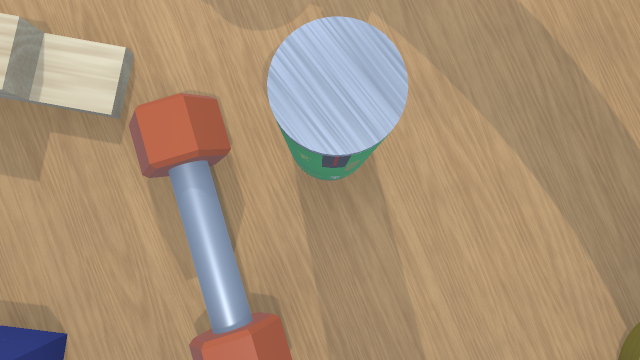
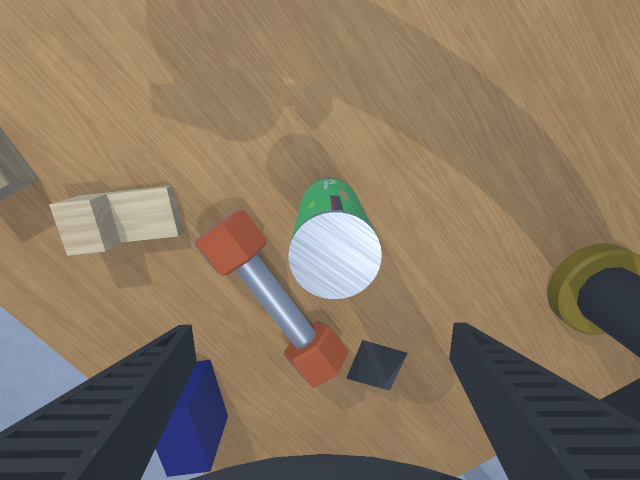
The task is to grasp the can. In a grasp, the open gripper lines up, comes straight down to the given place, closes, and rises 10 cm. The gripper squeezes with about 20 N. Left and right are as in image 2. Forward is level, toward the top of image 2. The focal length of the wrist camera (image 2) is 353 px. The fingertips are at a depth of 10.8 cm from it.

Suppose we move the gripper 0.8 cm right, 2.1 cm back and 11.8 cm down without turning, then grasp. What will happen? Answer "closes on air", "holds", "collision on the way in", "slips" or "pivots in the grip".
holds

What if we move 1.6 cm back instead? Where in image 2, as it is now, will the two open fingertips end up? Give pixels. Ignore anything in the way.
[199, 384] and [445, 383]

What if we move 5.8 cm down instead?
[237, 269] and [407, 267]
